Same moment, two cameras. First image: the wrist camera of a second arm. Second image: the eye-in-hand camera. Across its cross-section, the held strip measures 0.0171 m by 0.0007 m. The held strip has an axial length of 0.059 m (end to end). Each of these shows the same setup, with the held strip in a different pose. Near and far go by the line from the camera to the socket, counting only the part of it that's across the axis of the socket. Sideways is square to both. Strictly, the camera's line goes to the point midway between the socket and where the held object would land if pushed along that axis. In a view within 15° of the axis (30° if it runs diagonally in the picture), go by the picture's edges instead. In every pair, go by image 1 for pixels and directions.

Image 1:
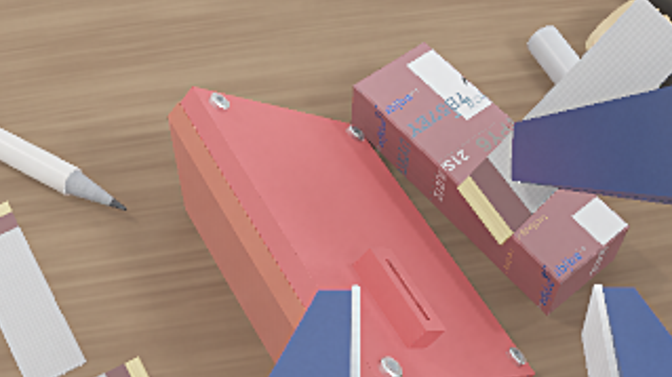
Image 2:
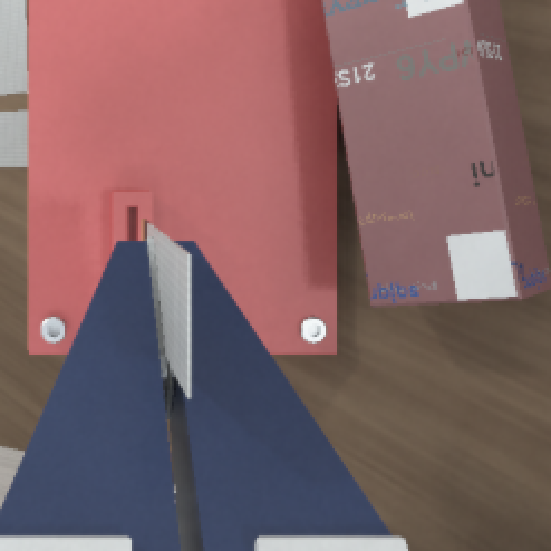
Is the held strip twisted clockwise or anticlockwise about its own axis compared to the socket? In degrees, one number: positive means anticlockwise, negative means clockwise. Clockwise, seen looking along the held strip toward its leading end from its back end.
0
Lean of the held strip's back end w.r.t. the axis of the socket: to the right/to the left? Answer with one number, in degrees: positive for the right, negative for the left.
0
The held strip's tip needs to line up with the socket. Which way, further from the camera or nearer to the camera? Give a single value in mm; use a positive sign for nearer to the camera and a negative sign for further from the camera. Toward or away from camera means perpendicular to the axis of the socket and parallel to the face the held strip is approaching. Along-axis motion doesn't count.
0.0
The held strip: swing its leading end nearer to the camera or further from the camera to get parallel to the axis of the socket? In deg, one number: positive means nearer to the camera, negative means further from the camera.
0

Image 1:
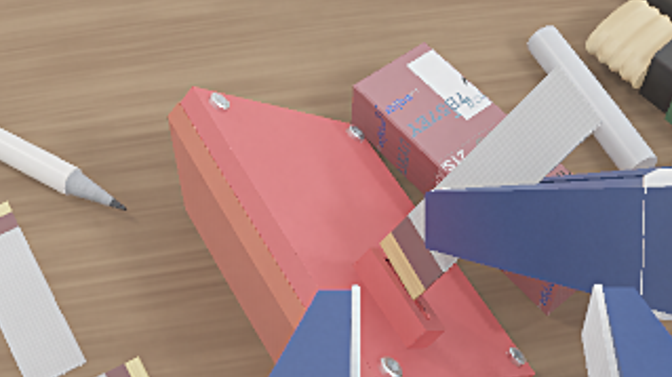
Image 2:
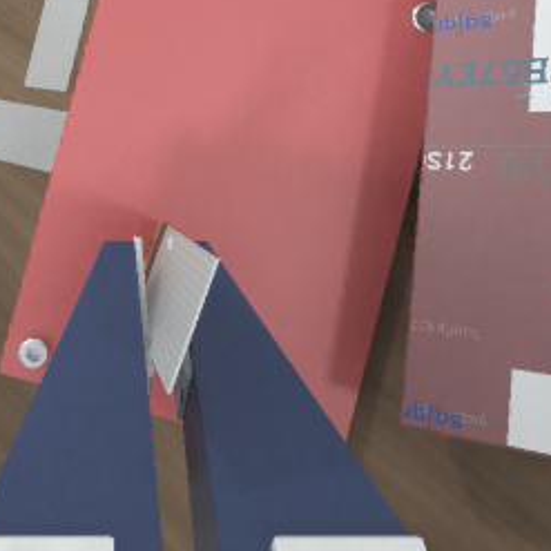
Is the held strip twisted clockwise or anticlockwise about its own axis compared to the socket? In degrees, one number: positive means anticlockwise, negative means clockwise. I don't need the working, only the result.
-5
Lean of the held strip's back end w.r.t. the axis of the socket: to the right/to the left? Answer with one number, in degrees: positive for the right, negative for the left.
1
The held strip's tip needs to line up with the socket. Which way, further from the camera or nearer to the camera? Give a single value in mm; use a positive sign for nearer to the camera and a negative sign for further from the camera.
0.8
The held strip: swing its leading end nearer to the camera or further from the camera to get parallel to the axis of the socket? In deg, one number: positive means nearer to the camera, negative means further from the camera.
0

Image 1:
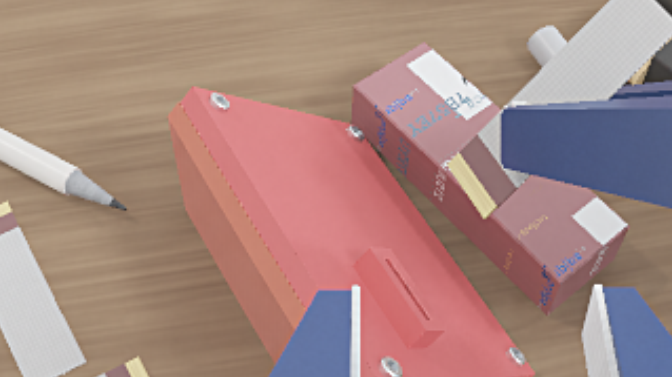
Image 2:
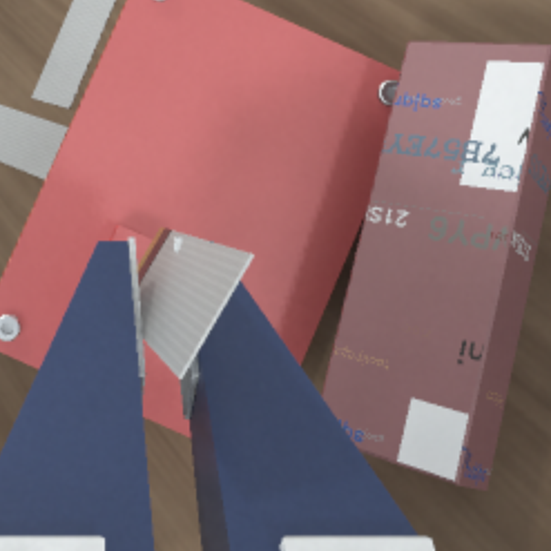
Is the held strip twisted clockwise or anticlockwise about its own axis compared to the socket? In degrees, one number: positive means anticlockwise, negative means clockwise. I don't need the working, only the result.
-7
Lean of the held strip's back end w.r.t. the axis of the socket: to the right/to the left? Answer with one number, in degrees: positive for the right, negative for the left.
1
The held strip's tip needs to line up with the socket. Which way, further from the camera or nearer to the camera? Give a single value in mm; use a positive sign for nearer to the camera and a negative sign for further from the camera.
2.7
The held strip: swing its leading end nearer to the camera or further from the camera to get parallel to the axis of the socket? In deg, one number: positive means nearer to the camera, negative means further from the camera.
-3

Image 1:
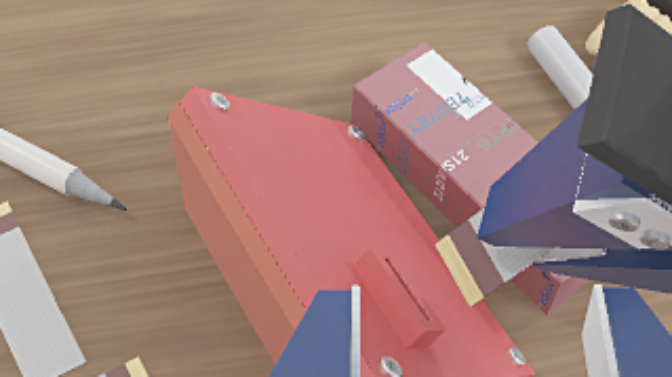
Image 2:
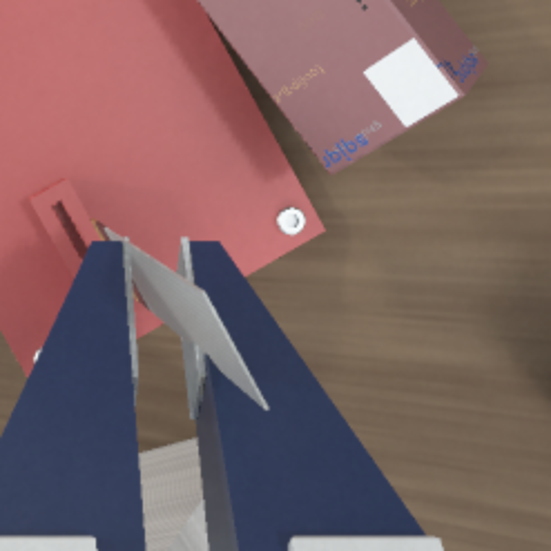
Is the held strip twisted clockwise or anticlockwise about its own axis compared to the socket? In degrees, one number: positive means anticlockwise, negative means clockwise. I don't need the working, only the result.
1
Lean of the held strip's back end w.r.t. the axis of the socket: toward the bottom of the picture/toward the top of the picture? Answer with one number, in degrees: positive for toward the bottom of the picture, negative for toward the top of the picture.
8
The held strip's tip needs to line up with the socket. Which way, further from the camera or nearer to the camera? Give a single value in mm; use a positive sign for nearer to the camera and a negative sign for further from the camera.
2.3
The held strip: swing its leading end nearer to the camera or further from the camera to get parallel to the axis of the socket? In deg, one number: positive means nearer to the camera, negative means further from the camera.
-2

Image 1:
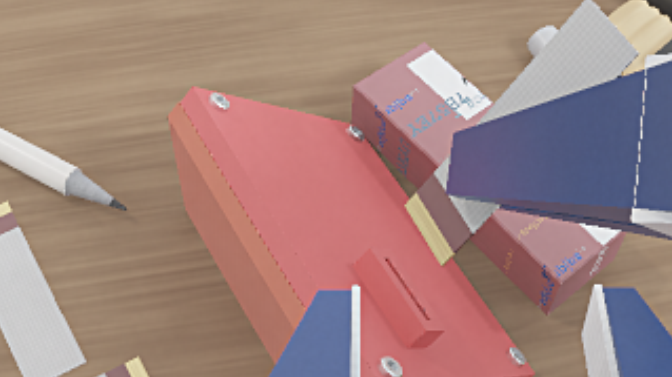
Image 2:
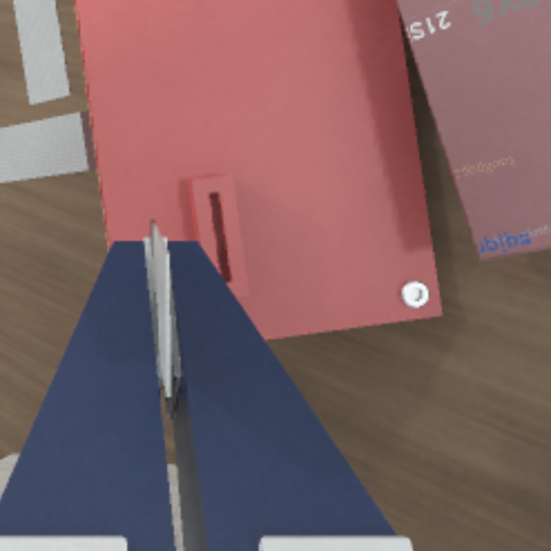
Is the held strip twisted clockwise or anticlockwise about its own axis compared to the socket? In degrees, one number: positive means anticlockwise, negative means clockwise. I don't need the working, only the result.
-8
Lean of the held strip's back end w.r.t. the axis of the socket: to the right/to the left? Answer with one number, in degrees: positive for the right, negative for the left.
-2
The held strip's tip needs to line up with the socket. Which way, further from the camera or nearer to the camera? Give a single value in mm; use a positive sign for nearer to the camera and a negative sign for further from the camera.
-15.3
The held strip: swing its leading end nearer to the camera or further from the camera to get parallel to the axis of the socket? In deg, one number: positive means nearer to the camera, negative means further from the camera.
4

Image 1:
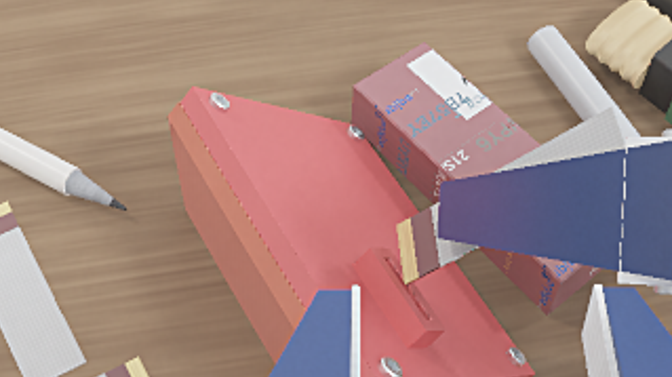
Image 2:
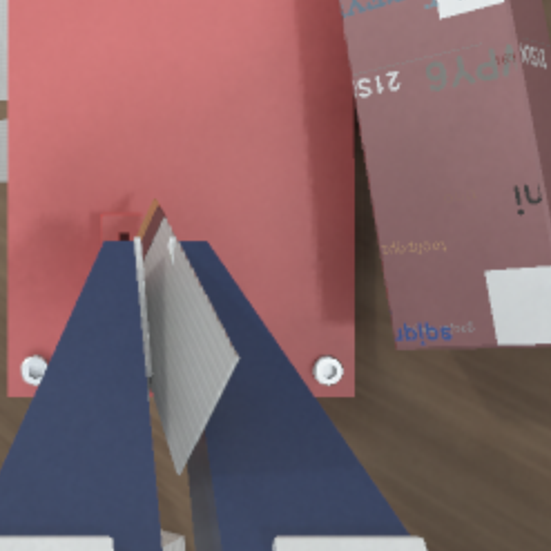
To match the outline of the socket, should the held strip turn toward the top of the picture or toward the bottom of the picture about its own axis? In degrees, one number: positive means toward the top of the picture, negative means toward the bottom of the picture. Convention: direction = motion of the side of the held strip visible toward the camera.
-22
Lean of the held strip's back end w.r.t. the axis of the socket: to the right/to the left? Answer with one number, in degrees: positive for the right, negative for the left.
16
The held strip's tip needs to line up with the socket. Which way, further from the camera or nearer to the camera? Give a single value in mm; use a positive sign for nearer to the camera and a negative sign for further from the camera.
5.4
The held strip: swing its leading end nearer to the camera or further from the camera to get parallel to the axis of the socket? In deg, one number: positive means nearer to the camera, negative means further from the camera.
3
